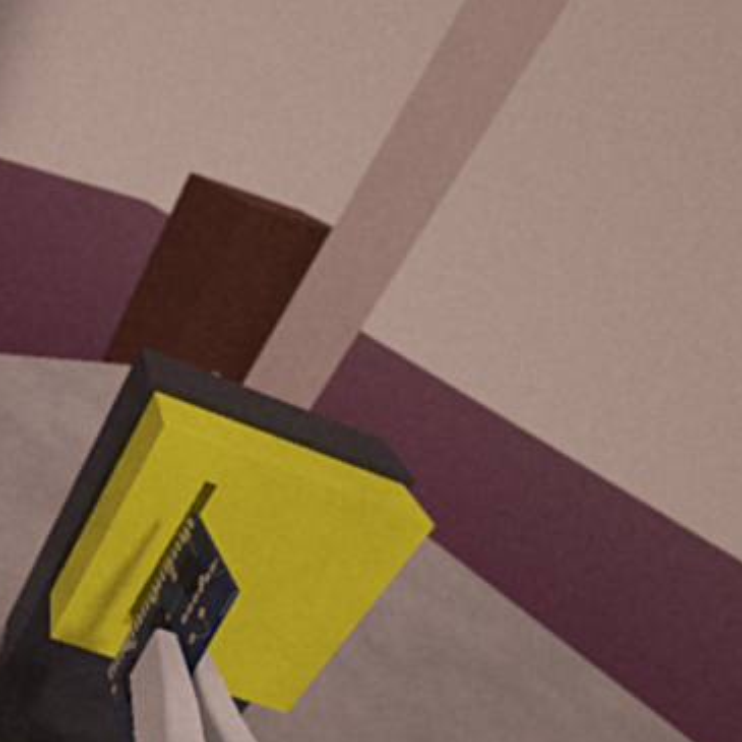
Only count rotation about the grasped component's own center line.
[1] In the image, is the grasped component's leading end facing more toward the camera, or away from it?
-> away
